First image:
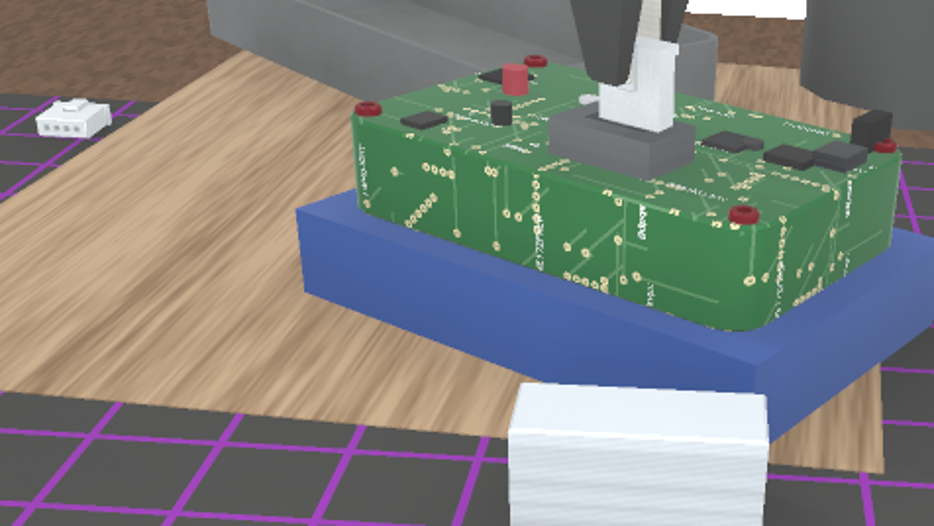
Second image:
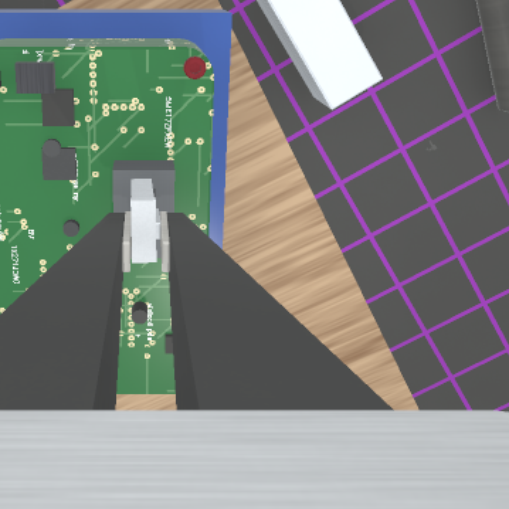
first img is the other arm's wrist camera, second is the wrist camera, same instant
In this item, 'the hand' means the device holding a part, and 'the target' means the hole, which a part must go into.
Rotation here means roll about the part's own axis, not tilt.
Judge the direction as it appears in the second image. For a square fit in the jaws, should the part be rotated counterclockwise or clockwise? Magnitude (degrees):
Clockwise, 1°
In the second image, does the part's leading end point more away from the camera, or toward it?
Away
